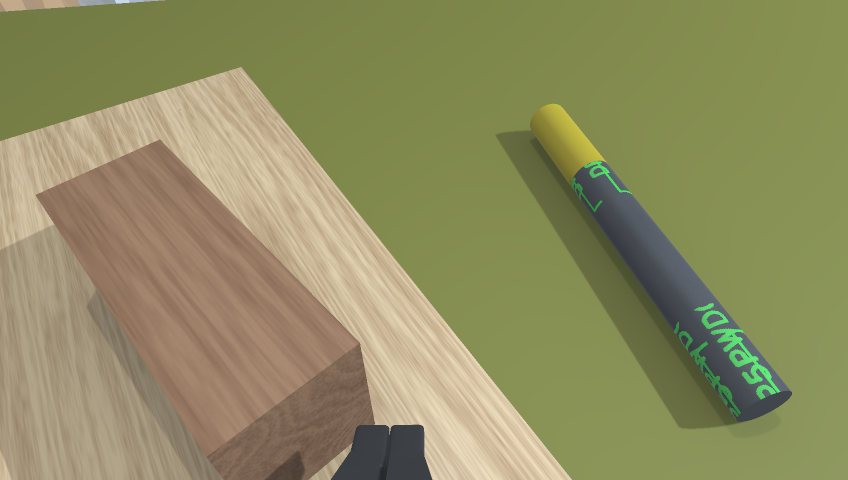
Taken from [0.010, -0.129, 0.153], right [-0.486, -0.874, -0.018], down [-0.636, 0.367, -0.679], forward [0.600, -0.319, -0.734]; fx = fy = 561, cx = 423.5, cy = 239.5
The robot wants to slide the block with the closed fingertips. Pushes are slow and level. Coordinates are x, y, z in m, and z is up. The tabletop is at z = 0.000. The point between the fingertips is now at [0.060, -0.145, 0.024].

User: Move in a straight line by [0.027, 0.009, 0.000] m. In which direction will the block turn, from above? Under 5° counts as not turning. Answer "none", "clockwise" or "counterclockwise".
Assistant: none

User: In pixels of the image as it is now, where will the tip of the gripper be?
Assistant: [311, 384]

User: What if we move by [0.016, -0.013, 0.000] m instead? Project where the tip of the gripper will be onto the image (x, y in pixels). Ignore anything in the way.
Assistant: [408, 378]

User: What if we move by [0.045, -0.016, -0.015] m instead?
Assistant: [372, 324]

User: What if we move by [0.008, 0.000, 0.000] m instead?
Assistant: [375, 428]

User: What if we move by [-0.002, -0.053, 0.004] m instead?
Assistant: [580, 358]
